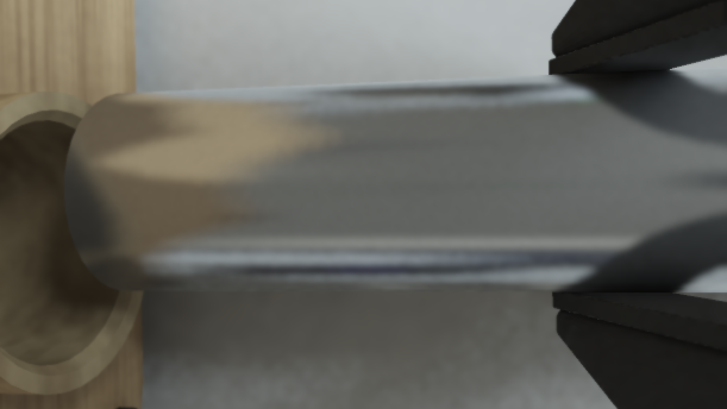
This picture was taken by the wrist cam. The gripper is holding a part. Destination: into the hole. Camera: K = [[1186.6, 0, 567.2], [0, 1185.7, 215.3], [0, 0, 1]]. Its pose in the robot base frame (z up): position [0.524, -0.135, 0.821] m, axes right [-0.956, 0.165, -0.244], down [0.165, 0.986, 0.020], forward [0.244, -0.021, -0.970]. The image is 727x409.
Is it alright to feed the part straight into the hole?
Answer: No. Move the part 4.8 mm toward the bottom of the picture and 7.2 mm toward the viewer. Then guide it straight in.
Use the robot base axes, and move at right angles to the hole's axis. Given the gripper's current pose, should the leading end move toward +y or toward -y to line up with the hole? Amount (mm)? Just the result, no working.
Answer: +y, 4.7 mm
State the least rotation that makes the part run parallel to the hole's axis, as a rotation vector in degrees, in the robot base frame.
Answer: [0, 0, 0]
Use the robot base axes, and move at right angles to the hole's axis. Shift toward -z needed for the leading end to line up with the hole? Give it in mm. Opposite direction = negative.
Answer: -7.2
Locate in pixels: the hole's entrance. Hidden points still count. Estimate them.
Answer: [60, 242]
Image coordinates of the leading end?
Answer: [128, 192]
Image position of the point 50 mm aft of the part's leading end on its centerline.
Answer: [617, 182]
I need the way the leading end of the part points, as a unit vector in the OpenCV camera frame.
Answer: [-0.97, 0.01, 0.24]
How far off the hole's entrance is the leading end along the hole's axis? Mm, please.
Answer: 2.5 mm
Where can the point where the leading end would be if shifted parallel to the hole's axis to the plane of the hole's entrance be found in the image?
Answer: [107, 192]
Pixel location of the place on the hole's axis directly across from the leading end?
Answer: [83, 242]
